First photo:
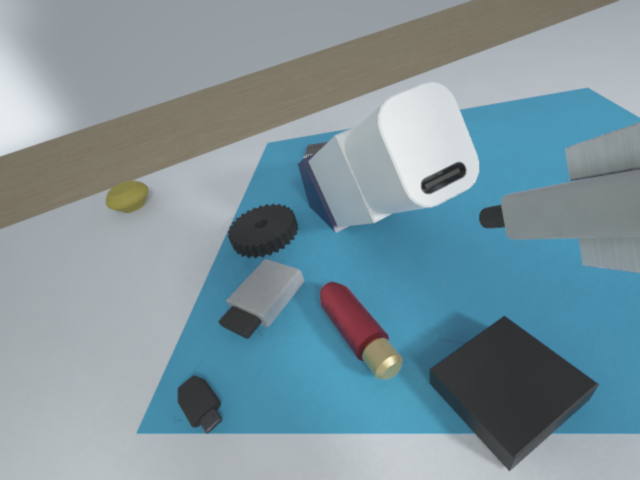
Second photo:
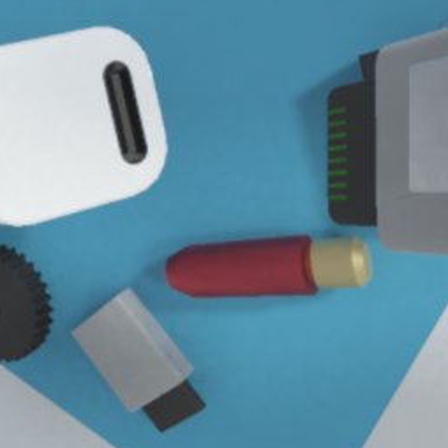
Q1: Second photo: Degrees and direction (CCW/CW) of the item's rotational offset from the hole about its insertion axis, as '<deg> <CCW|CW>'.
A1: 14 CW
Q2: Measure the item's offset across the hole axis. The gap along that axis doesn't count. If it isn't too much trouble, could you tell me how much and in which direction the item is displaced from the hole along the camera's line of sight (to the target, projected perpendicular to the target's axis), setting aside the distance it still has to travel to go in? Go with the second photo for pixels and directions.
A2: 13 mm away from the camera
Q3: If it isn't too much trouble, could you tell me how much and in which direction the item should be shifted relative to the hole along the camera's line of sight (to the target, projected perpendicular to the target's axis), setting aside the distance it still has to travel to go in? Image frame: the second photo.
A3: 13 mm toward the camera
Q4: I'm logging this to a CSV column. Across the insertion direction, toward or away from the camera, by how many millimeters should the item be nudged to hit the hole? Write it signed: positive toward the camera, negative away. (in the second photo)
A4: 13
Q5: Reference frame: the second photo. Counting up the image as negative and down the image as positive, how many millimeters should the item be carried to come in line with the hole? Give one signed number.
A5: -15 mm
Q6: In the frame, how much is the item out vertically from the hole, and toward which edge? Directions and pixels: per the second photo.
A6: 15 mm, toward the bottom edge
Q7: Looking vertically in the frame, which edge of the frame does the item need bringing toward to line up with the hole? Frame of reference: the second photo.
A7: The top edge
